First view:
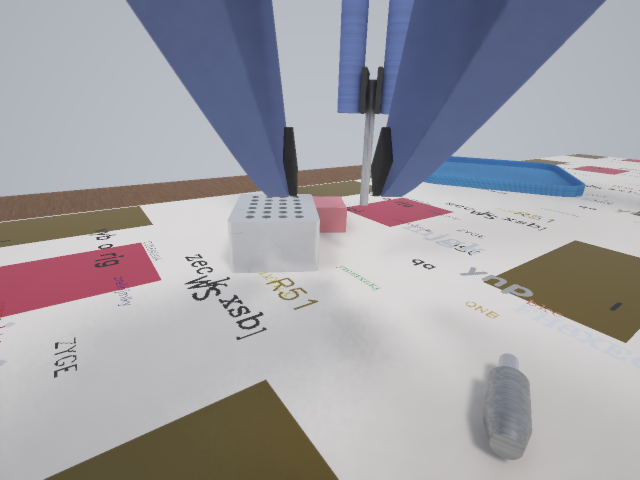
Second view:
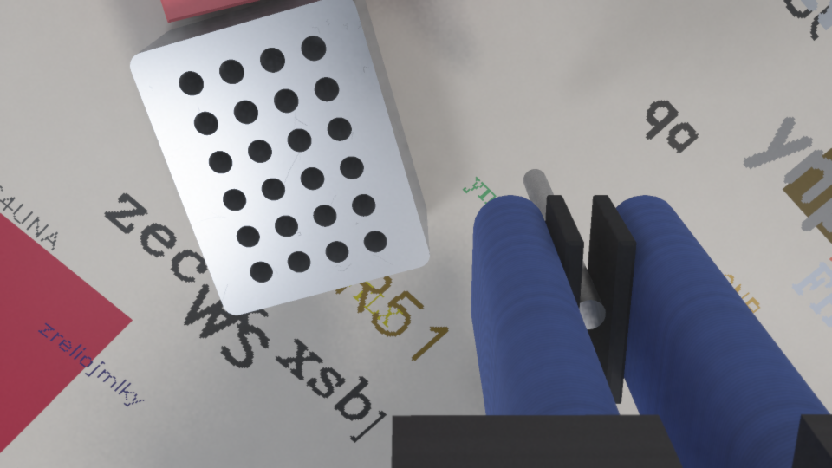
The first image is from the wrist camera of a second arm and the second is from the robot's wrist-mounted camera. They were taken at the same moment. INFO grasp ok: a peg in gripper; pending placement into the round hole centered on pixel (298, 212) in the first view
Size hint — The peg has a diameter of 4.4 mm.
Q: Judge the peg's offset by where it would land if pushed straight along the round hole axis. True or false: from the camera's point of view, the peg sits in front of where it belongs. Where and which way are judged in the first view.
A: False
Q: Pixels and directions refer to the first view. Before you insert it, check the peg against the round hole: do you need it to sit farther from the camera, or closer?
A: Closer
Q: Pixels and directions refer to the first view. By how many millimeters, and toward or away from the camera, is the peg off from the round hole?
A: 2 mm away from the camera.
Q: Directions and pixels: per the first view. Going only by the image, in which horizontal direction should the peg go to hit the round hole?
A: Leftward
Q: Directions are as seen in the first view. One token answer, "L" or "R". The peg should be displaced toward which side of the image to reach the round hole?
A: L
